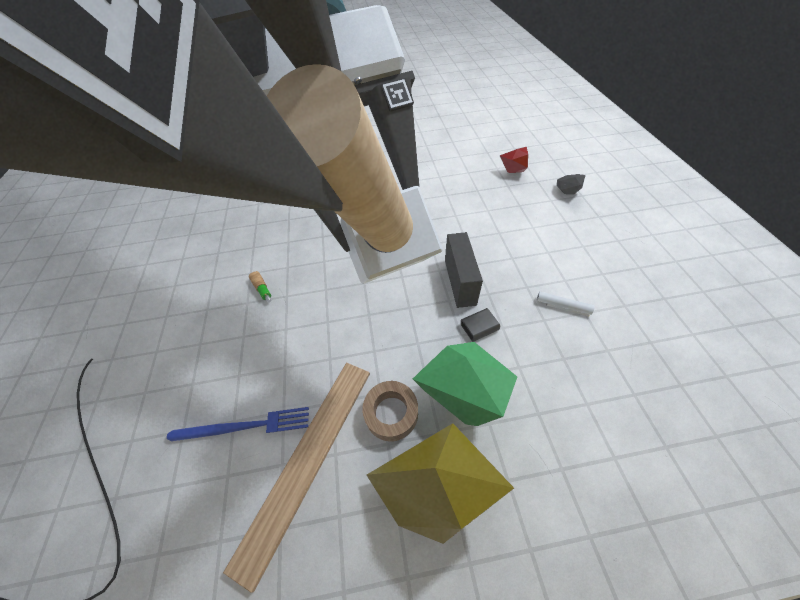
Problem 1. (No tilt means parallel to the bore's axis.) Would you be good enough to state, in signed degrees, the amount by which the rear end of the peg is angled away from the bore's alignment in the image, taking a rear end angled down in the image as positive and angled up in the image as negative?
-3°
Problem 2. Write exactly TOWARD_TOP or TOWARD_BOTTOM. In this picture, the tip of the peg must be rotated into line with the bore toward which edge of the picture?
TOWARD_TOP
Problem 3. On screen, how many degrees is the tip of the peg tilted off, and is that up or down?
3°, down
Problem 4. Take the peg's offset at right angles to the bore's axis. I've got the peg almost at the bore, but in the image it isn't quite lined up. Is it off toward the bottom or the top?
bottom
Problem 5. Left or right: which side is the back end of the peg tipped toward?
Left
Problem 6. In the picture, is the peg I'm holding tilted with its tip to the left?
No
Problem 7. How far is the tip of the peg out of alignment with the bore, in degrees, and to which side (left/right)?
21 degrees, right
